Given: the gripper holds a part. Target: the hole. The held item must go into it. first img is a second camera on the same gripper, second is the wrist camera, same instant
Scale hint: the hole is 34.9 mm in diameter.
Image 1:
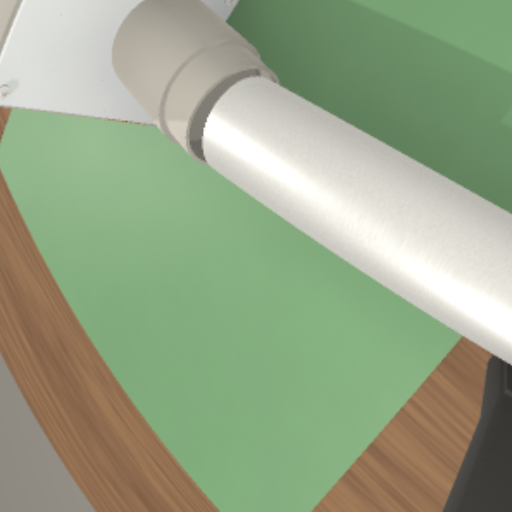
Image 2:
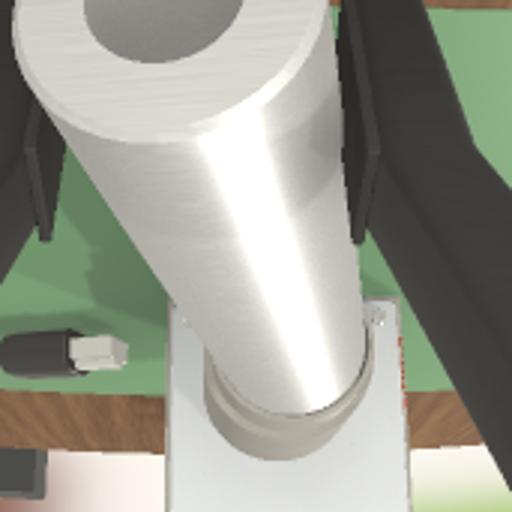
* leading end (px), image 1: (243, 125)
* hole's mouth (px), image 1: (235, 117)
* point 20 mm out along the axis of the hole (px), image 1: (271, 153)
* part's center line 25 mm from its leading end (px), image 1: (298, 160)
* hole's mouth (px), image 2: (293, 342)
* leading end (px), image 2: (292, 344)
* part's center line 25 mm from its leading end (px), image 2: (281, 313)
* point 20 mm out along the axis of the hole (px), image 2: (301, 318)
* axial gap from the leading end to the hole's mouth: 6.3 mm
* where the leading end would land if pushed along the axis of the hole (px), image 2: (290, 350)
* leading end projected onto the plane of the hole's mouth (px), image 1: (232, 114)
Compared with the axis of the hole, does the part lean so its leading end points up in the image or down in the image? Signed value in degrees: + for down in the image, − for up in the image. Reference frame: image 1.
9
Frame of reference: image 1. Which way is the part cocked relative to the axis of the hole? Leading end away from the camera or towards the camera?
away
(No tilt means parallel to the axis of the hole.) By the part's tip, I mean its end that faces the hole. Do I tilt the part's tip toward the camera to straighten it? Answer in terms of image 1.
Yes.
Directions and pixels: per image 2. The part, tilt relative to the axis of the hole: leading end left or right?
right
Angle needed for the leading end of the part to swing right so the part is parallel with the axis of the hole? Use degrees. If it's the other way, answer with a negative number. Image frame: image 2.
-10
